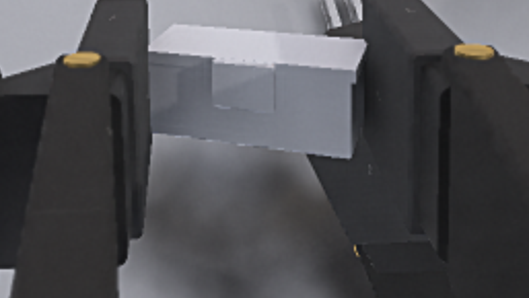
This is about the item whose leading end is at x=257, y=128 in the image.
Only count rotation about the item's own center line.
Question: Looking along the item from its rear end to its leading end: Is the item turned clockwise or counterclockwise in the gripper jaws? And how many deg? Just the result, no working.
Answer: 19° clockwise
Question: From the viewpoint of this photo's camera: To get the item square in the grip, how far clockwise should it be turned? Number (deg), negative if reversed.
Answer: -19
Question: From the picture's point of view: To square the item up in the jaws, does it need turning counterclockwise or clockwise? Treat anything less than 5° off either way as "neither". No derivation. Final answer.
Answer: counterclockwise
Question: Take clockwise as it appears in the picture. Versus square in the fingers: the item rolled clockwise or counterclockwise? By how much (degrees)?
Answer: 19° clockwise
